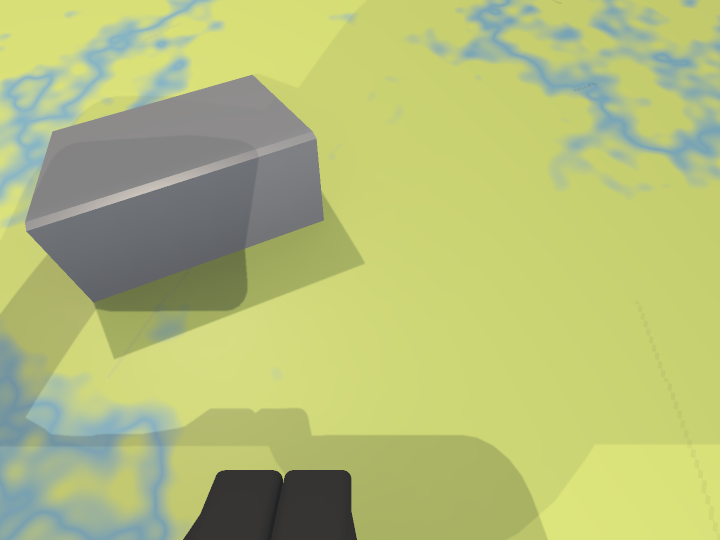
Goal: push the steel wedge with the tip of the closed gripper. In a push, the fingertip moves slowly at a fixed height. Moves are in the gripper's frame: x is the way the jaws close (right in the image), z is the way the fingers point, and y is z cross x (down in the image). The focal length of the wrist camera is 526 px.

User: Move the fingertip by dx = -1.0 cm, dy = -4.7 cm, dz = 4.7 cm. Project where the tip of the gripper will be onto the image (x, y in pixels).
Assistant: [256, 142]

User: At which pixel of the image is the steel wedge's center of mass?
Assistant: [181, 172]

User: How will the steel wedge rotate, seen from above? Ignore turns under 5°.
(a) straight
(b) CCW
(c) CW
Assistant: b
